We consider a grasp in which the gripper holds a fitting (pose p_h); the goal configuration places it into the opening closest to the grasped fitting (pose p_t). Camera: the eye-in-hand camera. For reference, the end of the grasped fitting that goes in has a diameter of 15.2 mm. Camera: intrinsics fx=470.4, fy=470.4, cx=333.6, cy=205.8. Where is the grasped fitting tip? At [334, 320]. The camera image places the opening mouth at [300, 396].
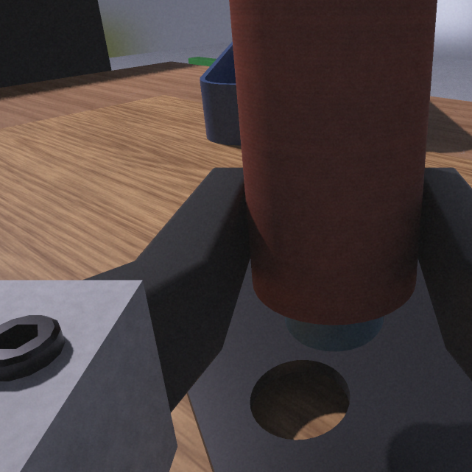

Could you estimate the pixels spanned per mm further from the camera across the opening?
4.6

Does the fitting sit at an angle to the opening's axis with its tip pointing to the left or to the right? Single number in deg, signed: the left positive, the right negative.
0

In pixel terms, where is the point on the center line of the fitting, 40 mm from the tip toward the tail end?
[333, 48]

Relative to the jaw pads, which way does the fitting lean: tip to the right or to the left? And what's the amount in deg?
0°

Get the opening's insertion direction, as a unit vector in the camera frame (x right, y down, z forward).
[0.00, 0.90, 0.43]

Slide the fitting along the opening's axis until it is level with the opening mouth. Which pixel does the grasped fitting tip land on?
[334, 402]

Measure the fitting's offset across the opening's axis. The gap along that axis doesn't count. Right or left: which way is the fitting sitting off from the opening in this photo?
right

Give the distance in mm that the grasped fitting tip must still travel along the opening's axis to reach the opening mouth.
17.7 mm

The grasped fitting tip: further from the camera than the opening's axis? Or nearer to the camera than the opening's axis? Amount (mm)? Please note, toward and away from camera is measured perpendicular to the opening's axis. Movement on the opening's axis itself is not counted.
Nearer, 1.7 mm

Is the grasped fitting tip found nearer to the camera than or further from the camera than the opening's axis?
Nearer

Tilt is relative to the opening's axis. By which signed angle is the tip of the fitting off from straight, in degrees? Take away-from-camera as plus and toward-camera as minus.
-3°

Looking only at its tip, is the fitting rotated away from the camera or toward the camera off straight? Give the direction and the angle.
Toward the camera, 3°

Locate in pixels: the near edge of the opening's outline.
[299, 439]

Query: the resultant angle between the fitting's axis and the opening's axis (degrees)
3°
